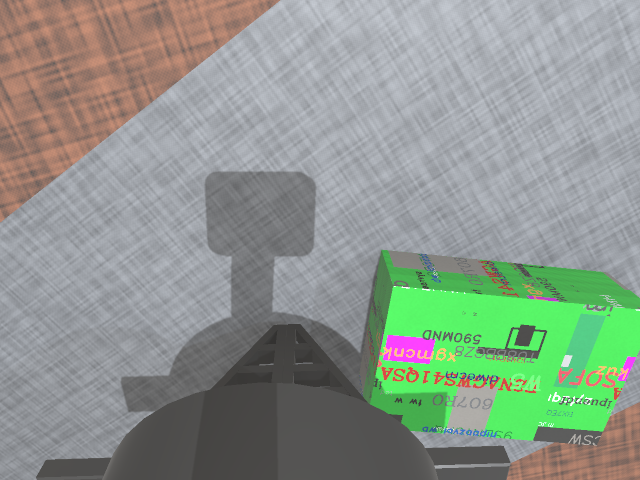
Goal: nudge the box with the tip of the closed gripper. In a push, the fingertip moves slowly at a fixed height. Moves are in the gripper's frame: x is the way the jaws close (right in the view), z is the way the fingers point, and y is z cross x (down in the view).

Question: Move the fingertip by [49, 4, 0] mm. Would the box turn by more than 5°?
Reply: No

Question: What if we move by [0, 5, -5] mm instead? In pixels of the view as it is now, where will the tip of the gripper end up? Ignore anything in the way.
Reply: [287, 349]
